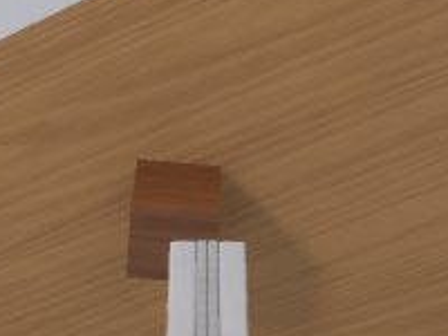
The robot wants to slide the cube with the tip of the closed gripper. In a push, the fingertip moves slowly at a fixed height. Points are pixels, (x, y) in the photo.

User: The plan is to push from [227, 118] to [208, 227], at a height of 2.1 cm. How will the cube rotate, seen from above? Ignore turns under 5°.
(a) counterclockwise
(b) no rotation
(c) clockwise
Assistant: c
